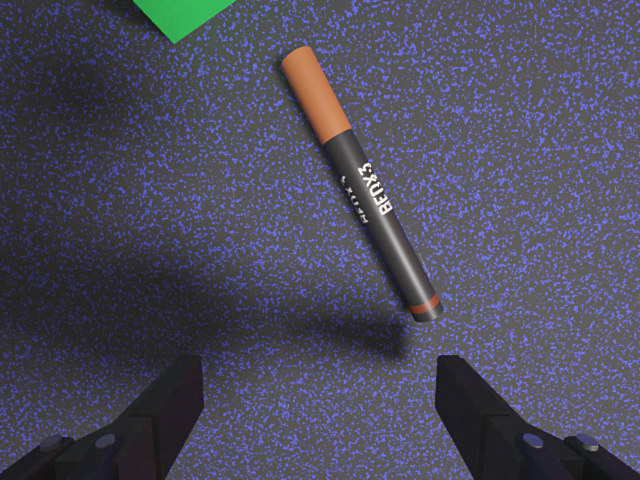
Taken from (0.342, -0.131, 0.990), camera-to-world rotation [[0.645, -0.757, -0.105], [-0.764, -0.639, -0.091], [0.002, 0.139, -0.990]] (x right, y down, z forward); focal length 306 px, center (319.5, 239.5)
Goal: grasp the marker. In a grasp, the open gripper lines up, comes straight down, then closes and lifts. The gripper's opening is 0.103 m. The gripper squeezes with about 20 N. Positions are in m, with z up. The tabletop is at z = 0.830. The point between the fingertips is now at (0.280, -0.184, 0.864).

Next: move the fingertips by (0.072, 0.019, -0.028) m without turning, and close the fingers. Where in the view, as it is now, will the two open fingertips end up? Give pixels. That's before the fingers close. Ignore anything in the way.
(280, 225) and (484, 225)

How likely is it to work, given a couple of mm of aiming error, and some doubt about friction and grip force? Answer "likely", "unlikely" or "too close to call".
likely
